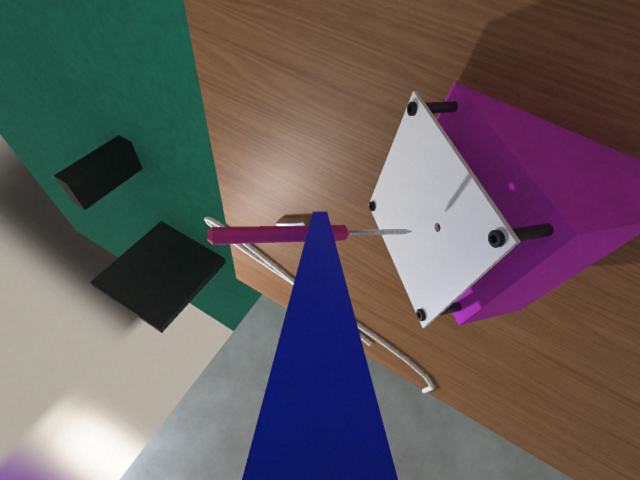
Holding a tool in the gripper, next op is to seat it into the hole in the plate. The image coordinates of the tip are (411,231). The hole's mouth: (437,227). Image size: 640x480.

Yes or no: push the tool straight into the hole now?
No. Tilt the tool's rear end 7° toward the bottom of the picture and 4° further from the camera, pivoting on its tip. Move the tool 3.9 mm nearer to the camera. Then push it straight in.
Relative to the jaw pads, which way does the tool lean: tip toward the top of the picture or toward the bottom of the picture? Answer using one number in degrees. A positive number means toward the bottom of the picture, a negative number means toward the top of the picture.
+8
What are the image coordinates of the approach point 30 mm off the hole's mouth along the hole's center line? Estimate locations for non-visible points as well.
(377,236)
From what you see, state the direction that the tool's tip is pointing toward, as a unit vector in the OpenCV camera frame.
[0.94, -0.03, 0.33]
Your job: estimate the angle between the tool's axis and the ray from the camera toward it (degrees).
56
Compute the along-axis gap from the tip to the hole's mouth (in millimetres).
10.8
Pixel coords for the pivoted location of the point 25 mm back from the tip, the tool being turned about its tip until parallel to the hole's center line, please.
(361,239)
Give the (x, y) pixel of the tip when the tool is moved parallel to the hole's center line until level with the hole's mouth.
(432,228)
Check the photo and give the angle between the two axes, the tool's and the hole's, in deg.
8
